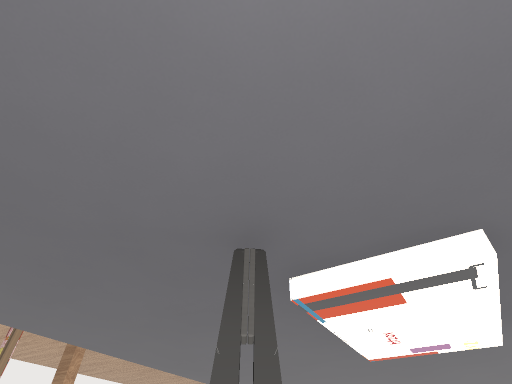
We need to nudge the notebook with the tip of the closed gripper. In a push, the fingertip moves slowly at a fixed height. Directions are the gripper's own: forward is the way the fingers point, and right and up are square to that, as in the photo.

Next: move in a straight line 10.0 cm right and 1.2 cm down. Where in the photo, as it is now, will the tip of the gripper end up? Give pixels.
(472, 273)

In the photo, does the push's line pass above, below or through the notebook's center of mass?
Above it

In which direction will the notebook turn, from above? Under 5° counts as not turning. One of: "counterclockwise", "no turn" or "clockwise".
clockwise
